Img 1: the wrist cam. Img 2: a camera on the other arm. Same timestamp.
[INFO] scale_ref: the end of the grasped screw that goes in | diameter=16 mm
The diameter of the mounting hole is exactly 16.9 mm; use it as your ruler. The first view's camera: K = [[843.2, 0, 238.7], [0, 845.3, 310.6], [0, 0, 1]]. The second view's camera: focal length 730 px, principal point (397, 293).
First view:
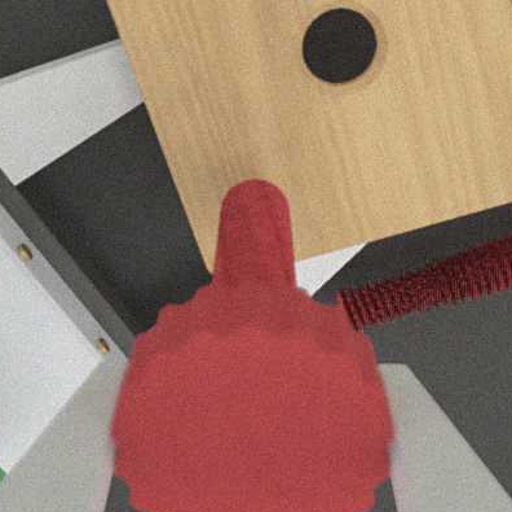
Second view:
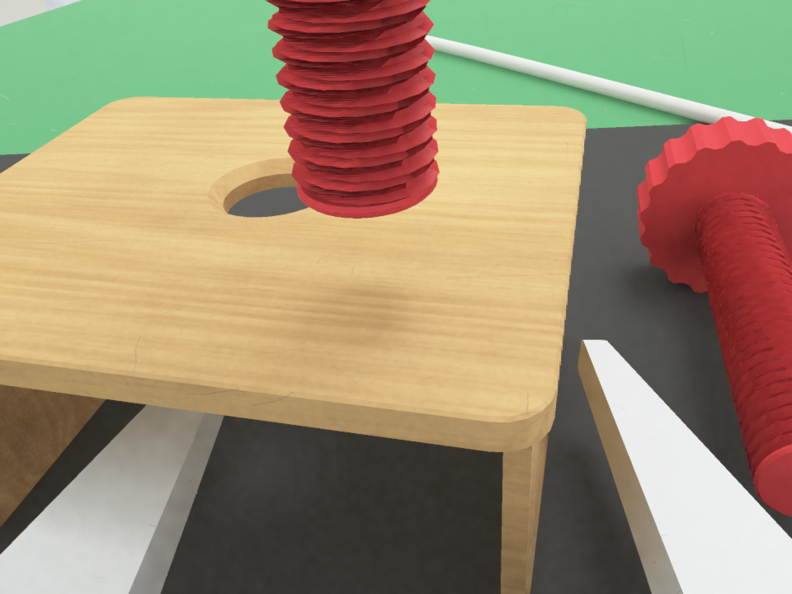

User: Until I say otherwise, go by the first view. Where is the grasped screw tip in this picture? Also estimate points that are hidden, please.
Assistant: (255, 210)

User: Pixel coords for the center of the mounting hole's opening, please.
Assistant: (340, 49)

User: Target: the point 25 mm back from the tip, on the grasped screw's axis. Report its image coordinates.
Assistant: (254, 257)

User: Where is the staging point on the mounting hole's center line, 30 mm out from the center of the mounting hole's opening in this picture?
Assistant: (353, 81)

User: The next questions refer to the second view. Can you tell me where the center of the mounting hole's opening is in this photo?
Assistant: (273, 185)

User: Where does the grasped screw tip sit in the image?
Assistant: (367, 186)

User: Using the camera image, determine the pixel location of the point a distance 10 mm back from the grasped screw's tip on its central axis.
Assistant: (358, 97)

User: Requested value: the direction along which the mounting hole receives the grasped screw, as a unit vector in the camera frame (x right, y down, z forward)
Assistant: [0.07, 0.82, 0.57]

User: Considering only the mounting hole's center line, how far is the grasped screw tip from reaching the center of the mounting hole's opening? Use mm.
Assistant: 14.9 mm

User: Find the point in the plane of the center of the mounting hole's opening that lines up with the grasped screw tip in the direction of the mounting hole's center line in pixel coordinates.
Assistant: (379, 297)

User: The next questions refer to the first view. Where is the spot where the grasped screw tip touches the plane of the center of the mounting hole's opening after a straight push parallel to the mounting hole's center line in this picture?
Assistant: (255, 187)

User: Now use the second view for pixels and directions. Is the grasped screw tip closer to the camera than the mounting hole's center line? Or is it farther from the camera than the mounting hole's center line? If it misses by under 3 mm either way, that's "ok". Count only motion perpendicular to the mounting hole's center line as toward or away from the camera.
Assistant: Closer
